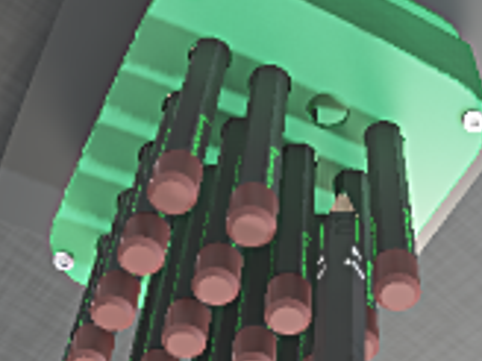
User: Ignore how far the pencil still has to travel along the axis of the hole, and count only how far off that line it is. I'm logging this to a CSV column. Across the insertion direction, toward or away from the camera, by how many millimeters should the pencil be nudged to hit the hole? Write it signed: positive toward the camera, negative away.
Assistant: 4.1
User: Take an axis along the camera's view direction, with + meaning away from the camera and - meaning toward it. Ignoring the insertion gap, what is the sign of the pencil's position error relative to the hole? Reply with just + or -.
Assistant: +
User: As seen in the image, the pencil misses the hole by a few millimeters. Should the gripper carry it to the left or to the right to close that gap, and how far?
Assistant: To the left, 2.7 mm
